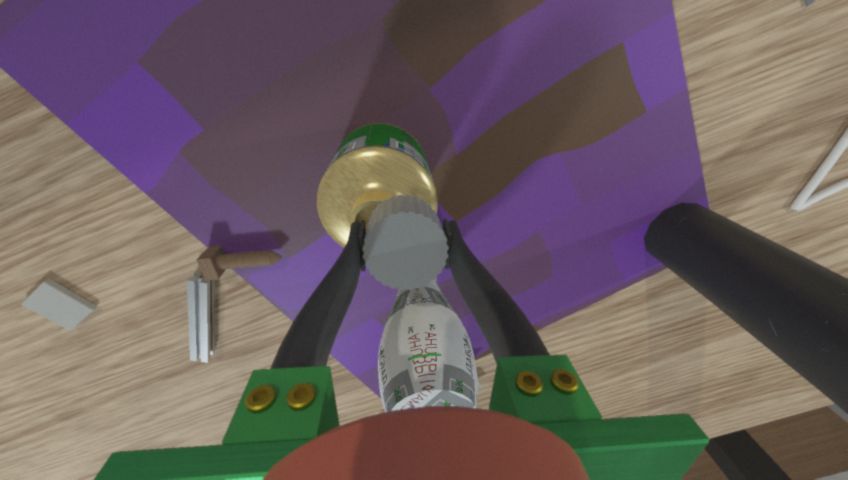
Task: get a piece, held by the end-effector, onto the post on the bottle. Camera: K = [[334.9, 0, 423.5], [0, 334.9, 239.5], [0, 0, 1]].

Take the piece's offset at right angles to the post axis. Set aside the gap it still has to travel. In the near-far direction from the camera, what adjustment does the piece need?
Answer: Move it farther from the camera.
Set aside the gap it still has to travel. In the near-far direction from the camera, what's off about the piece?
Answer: It's too near the camera.
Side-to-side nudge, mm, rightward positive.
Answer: -13.7 mm
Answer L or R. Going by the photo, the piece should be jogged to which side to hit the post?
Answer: L
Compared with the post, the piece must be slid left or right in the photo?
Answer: Left
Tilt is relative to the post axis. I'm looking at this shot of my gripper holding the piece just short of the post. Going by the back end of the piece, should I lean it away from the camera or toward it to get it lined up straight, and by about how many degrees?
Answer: Away from the camera, 7°
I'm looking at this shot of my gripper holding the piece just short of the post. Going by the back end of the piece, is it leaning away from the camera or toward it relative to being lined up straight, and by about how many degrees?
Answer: Toward the camera, 7°
